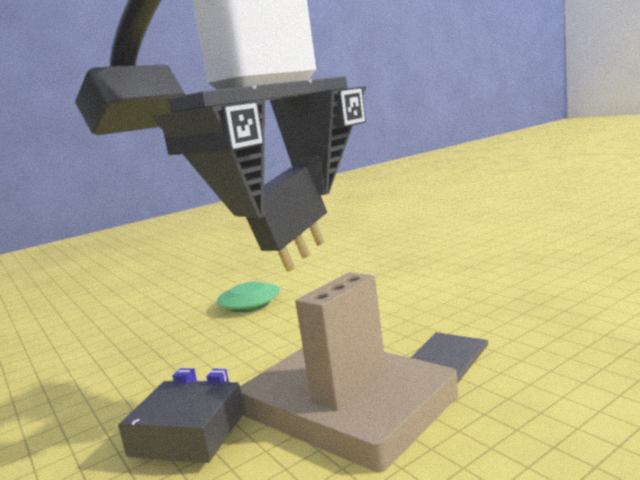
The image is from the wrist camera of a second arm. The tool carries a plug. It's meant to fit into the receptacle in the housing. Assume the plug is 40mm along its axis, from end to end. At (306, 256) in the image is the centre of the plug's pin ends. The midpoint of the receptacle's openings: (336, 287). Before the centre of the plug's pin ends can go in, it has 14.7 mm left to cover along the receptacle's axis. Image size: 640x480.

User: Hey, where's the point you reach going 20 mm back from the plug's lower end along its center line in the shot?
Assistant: (290, 219)

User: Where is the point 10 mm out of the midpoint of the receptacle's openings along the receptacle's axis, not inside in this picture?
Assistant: (333, 267)

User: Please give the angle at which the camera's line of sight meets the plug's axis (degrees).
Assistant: 69

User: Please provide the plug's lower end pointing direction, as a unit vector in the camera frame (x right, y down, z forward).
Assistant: [0.36, 0.87, 0.35]

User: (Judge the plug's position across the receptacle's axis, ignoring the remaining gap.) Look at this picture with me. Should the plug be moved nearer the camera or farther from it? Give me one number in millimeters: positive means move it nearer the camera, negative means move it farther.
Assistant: +9.9 mm

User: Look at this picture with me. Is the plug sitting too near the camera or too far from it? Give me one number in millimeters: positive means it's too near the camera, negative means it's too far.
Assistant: -9.9 mm

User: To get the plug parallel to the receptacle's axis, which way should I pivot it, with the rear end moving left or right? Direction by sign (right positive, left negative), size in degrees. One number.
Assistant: 13

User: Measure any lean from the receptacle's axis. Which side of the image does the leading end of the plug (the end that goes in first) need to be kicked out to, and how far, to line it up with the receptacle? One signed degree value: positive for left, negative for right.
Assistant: 13°

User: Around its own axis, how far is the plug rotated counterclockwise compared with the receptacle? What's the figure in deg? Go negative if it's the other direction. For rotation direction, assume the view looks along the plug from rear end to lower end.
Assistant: 0

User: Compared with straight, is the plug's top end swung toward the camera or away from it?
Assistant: The top end is swung toward the camera.

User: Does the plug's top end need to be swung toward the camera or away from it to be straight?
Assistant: The top end needs to be swung away from the camera.
